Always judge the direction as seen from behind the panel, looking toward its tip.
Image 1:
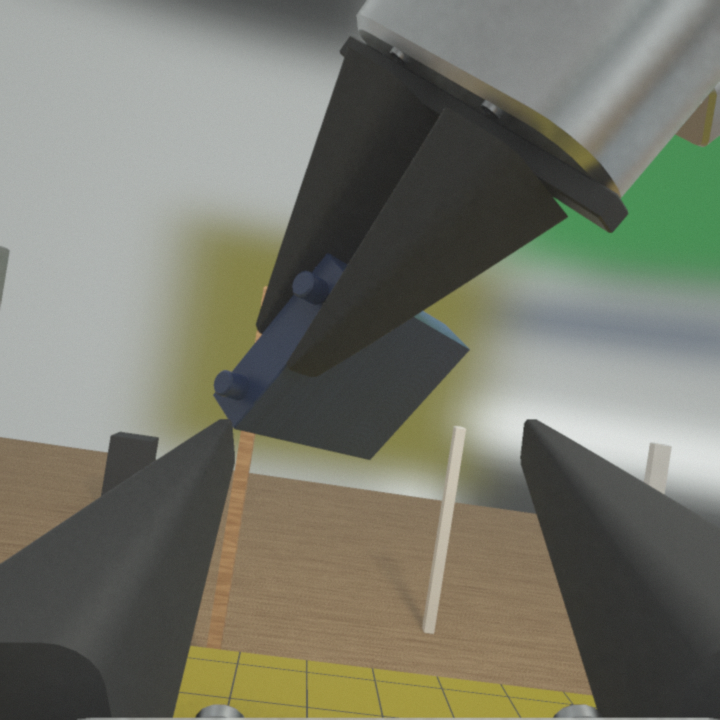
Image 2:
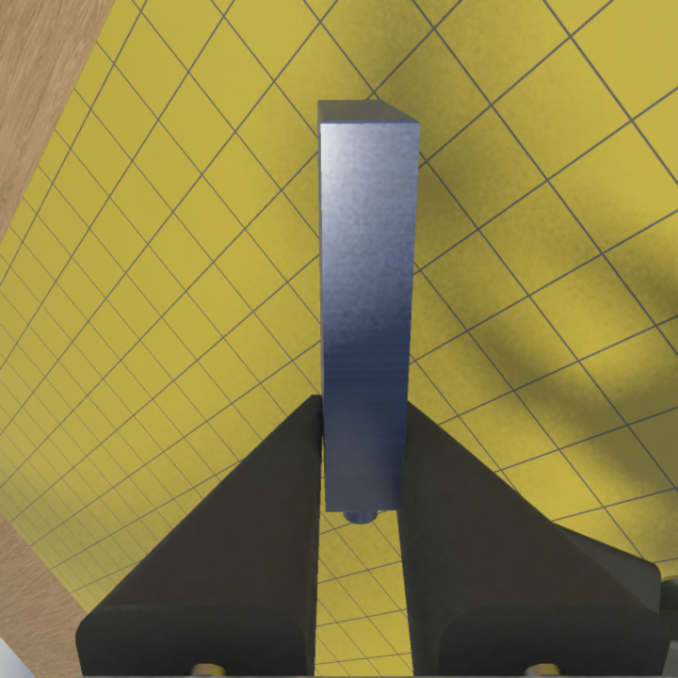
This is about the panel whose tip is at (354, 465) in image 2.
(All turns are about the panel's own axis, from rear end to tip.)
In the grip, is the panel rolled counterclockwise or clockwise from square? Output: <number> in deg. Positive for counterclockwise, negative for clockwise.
2
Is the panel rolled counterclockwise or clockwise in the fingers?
counterclockwise
